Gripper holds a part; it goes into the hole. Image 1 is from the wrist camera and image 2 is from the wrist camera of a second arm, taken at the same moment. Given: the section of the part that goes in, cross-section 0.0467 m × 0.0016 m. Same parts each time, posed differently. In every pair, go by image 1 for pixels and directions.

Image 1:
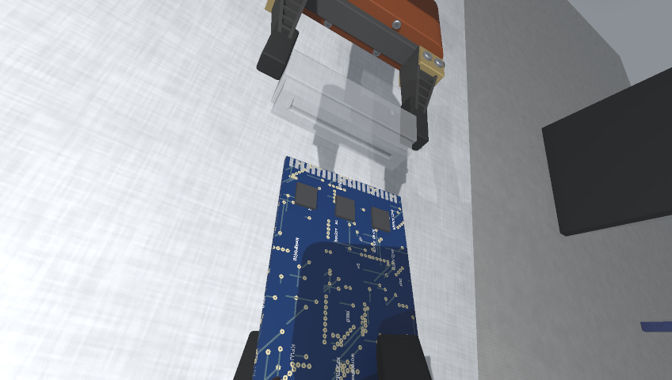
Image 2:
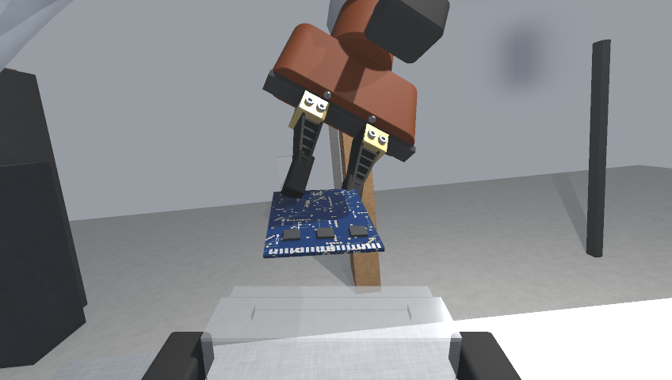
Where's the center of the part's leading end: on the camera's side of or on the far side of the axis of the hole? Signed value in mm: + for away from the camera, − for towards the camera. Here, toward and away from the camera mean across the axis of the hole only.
-3.1

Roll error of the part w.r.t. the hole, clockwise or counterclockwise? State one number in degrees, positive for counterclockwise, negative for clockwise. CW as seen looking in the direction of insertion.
0

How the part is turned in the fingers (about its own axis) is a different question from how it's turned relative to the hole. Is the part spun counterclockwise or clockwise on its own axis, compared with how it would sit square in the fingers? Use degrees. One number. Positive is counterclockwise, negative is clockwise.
-28

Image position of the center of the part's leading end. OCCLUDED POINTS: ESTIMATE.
(346, 178)

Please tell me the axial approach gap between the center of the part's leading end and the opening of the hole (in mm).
25.4 mm

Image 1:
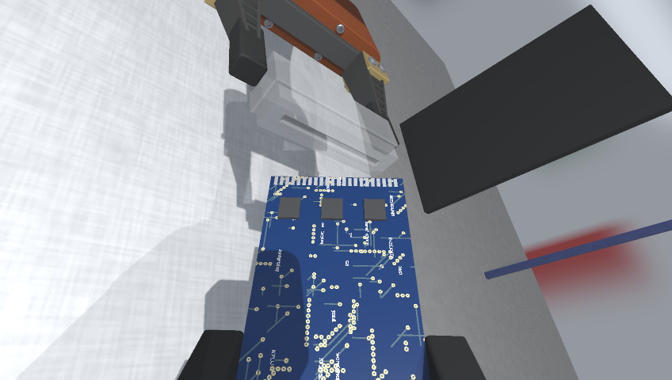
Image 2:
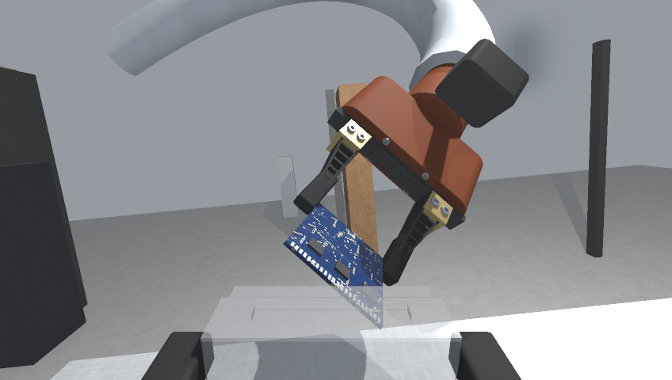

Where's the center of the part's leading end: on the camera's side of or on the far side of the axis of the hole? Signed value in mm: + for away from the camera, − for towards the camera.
1.5

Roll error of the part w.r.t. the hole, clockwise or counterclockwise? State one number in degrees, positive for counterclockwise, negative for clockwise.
40

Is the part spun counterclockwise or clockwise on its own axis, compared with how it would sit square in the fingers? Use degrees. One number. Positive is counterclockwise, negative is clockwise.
0

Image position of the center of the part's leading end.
(336, 178)

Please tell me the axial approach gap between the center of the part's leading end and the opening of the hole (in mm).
15.2 mm

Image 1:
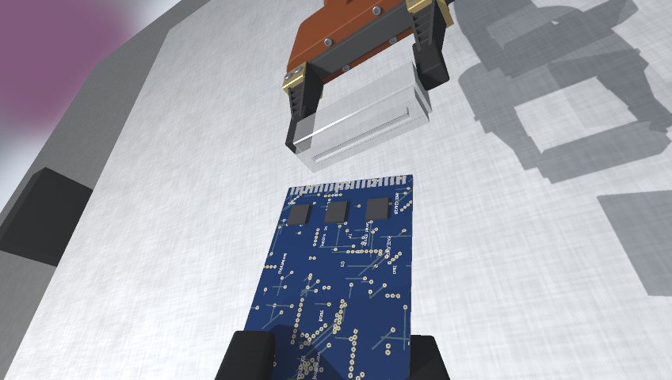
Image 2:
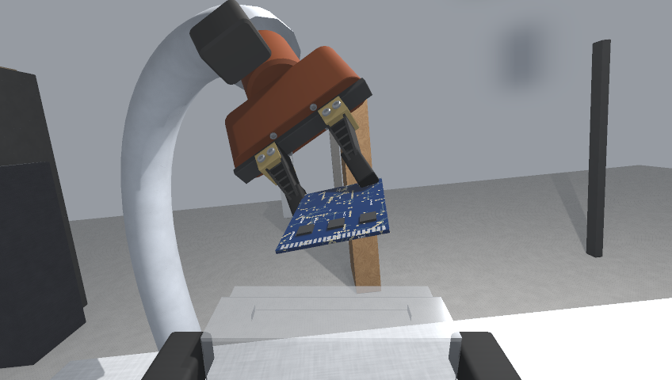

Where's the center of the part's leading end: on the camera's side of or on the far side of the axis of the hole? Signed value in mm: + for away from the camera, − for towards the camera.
-5.8

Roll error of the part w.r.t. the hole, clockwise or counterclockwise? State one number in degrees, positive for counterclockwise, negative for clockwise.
-15

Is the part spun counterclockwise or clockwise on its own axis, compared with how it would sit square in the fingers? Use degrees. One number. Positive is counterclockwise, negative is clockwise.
20

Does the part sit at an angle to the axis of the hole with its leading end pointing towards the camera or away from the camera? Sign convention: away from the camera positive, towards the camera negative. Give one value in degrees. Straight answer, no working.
-2

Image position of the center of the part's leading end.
(347, 182)

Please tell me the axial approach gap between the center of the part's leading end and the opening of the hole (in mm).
30.0 mm

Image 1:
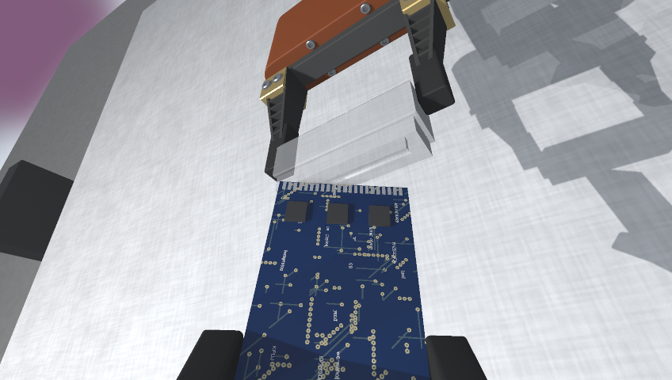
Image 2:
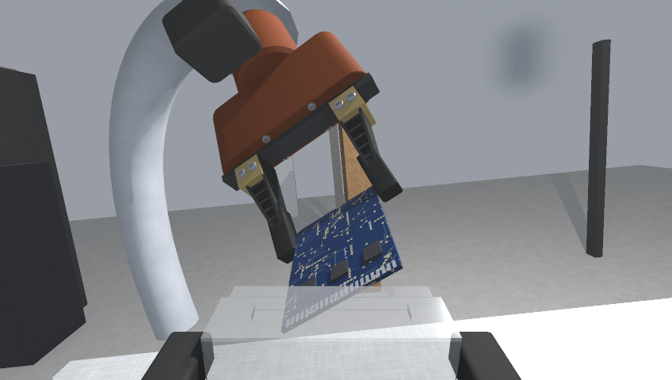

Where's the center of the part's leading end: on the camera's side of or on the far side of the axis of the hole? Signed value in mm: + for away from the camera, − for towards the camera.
2.1

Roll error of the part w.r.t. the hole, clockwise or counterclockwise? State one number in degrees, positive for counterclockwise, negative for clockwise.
-34

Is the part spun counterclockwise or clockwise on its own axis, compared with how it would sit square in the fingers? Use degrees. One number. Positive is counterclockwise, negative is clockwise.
0

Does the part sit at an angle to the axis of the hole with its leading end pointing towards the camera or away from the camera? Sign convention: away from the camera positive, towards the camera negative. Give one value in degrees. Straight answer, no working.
4

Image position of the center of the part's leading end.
(343, 185)

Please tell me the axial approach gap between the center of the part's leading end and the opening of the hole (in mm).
3.3 mm
